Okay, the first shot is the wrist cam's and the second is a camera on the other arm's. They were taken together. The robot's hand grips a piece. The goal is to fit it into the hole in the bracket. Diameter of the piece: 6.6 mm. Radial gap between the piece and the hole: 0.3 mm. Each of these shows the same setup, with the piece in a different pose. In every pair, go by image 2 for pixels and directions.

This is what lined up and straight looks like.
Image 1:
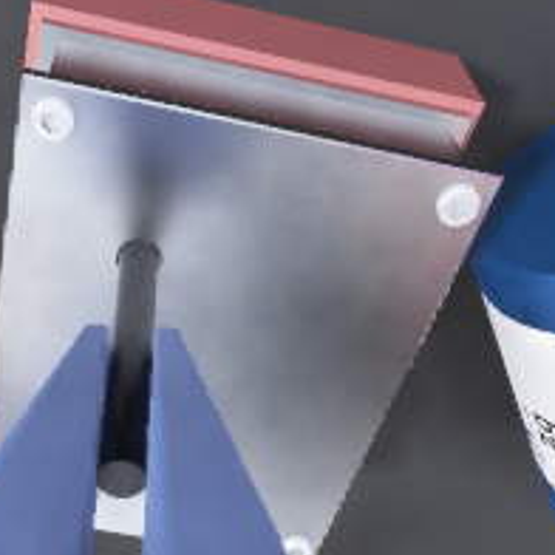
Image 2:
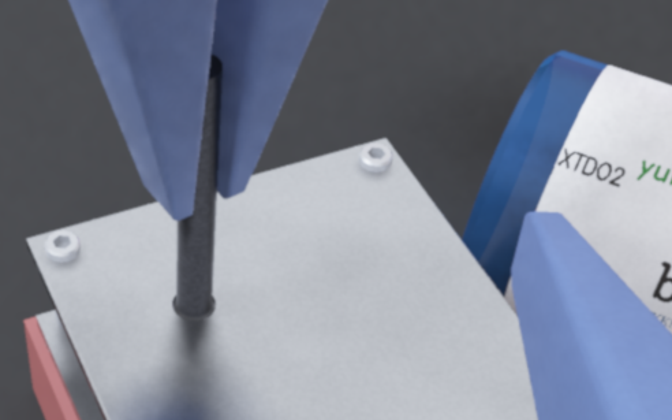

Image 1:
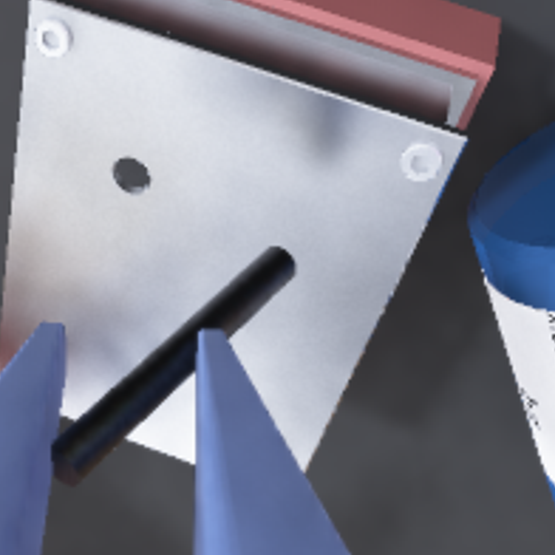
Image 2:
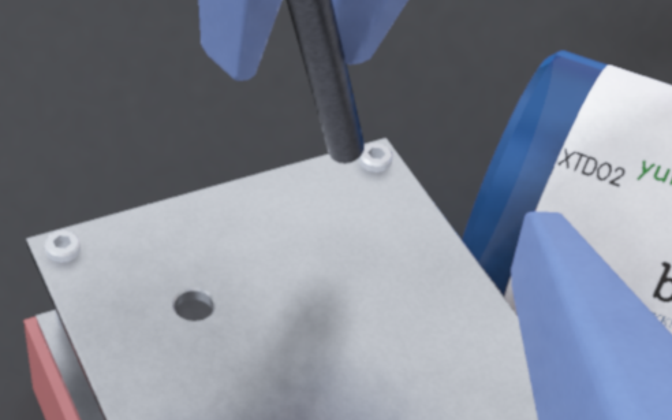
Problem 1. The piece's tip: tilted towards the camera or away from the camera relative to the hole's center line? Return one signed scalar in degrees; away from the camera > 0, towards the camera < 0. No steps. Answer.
17
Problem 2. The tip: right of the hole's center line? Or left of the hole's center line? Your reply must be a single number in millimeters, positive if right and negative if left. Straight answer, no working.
24.7
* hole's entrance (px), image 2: [194, 304]
